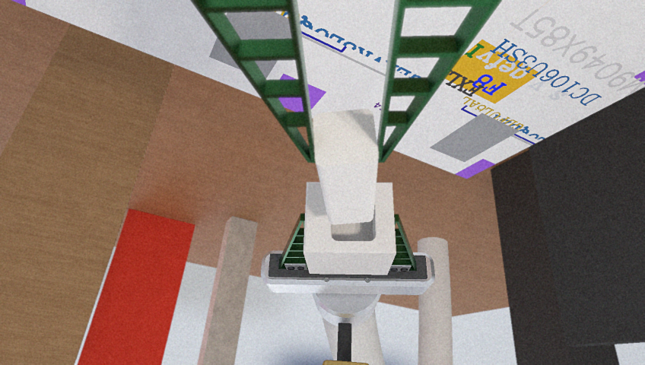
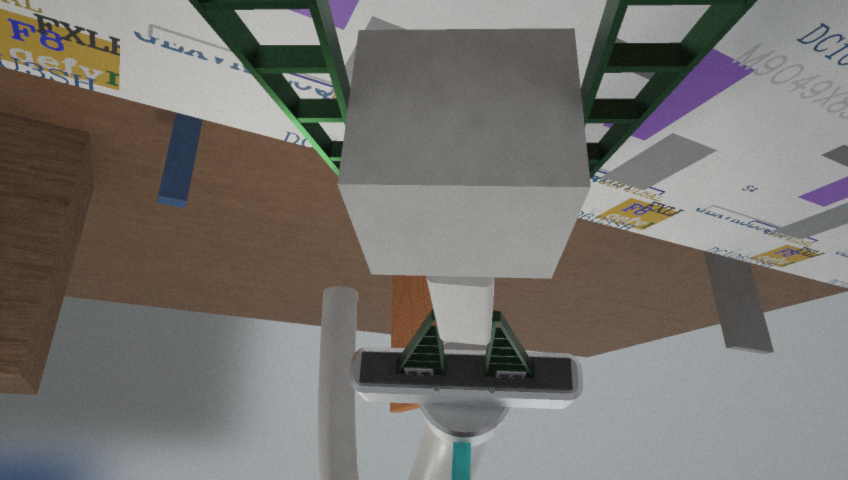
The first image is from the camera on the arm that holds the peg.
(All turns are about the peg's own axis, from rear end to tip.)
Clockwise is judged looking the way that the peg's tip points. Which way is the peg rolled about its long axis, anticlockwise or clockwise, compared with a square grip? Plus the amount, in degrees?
Anticlockwise, 5 deg
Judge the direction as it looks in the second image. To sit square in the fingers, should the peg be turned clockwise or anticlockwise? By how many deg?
Anticlockwise, 5 deg
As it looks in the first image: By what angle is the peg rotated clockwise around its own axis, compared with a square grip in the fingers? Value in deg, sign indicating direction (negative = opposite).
-5
